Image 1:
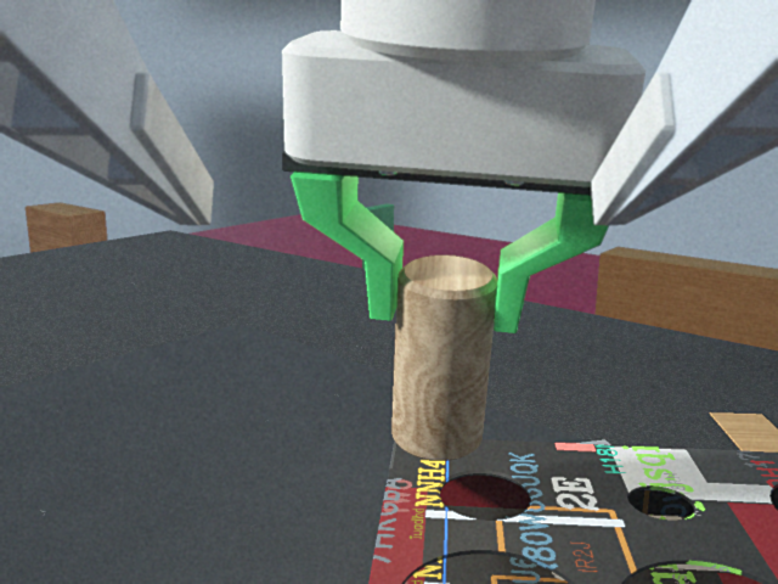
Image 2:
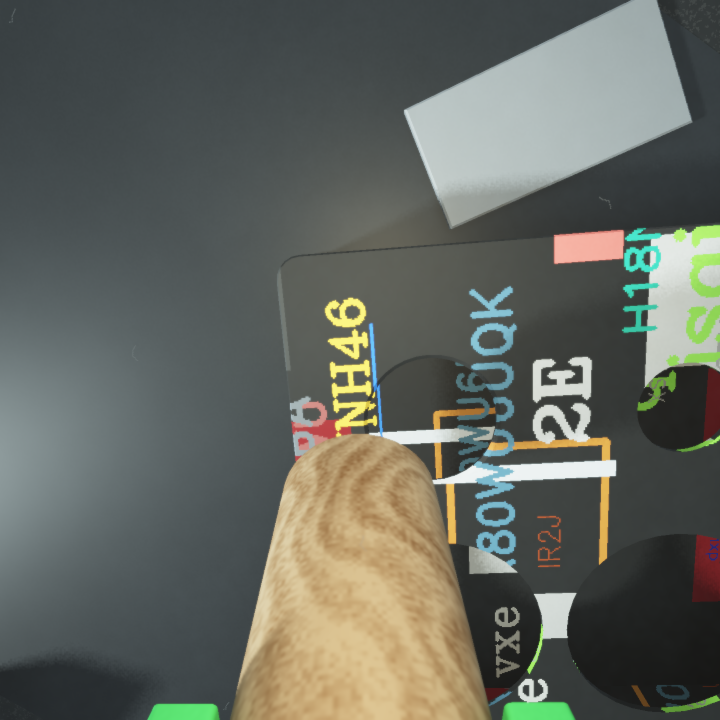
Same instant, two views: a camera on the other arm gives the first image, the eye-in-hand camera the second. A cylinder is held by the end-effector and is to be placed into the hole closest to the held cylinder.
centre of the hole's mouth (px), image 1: (485, 493)
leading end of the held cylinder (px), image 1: (436, 436)
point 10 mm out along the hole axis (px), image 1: (486, 468)
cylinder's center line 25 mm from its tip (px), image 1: (441, 373)
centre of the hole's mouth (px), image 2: (431, 421)
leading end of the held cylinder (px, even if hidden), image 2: (359, 494)
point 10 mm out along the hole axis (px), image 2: (436, 435)
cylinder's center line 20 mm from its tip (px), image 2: (359, 567)
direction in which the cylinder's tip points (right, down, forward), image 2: [0.00, -0.36, 0.93]
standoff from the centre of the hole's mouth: 24.6 mm
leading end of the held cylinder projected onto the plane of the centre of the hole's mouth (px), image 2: (363, 448)
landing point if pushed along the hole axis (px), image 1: (435, 500)
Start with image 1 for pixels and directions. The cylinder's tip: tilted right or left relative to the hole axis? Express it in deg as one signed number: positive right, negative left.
-2
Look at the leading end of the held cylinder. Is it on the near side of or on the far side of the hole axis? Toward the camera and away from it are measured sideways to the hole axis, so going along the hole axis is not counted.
near side
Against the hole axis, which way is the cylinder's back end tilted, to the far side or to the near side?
near side
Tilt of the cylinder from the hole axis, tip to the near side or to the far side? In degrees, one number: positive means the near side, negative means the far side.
-10
